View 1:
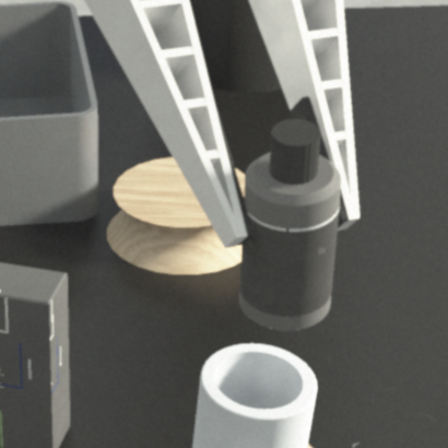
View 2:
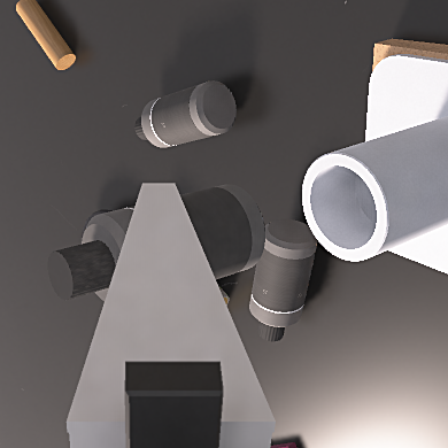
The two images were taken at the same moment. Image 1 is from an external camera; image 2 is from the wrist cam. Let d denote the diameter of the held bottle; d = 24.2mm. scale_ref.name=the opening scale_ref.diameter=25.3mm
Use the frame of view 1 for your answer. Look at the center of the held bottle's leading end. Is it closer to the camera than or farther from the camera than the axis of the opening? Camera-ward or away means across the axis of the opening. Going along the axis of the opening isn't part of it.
closer
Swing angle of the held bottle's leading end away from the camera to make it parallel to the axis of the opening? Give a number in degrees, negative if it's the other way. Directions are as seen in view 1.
-2
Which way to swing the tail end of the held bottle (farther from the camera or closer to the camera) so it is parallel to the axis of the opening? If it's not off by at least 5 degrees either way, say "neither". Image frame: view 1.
neither
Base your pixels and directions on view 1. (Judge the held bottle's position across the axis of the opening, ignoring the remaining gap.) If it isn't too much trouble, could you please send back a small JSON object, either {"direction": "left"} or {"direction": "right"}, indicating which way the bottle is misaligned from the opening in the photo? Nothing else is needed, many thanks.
{"direction": "right"}
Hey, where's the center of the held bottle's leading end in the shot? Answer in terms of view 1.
(284, 306)
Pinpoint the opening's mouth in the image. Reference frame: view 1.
(258, 379)
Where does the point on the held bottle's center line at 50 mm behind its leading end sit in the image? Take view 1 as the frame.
(294, 156)
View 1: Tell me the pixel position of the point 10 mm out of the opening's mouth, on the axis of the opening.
(262, 353)
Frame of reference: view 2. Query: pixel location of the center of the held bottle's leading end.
(239, 225)
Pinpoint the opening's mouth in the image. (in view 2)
(342, 207)
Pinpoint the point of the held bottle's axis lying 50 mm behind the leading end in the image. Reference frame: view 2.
(86, 268)
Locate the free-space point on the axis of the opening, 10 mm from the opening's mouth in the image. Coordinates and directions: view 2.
(318, 216)
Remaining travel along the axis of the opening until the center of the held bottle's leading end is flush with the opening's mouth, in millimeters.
32.9 mm
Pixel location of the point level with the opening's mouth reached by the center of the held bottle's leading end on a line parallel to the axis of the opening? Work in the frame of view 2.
(322, 196)
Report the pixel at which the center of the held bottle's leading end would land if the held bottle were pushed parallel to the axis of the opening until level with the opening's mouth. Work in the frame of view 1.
(270, 396)
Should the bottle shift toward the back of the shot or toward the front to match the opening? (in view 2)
Toward the front
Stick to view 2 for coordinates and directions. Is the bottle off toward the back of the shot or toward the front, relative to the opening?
Toward the back
